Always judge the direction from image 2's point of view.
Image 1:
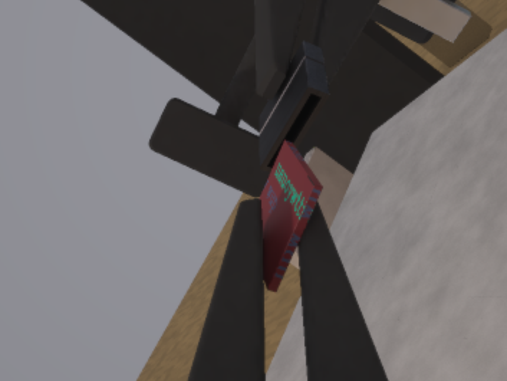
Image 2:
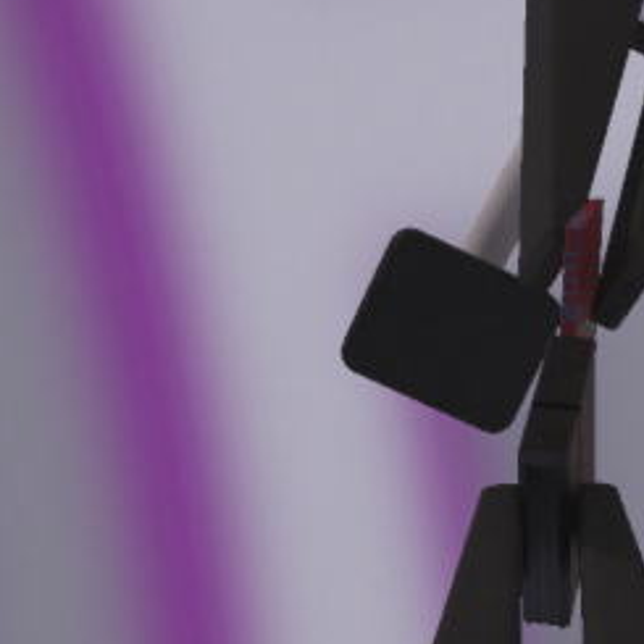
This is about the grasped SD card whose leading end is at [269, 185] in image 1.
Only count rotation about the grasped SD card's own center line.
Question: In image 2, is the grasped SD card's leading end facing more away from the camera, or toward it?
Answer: Toward
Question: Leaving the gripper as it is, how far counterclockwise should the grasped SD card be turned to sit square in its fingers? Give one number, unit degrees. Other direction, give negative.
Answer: -26
